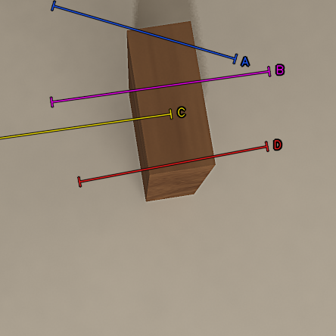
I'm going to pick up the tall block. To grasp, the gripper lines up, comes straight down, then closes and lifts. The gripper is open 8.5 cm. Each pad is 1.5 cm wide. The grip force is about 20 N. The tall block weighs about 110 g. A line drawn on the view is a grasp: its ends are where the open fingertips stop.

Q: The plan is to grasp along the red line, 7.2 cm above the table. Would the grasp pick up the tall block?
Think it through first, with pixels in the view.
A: Open fingertips: (79, 181) and (267, 146)
Way in: clear.
The fingers overlap it by 4.4 cm from their tips.
Width at the pads: 2.6 cm
Once gripped, the pads press on it head-on.
Weight: about 110 g
Center of mass: (165, 124), 2.1 cm horizontally from the middle of where it's gripped
The pads can hold that.
Answer: Yes
